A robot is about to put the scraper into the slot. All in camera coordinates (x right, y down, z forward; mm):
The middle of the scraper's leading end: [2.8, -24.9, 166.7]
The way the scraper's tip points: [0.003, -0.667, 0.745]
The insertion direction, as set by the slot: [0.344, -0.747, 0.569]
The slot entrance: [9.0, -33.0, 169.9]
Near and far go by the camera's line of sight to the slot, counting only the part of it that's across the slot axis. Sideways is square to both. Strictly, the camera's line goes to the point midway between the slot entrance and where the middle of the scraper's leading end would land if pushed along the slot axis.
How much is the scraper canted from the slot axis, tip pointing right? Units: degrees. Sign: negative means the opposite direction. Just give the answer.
-15.1
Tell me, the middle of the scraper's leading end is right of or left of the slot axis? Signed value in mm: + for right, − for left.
-2.0
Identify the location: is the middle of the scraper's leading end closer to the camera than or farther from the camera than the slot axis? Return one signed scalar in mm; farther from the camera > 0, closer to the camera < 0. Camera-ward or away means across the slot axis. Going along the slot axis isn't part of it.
3.1
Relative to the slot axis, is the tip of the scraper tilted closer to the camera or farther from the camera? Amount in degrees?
17.0° farther
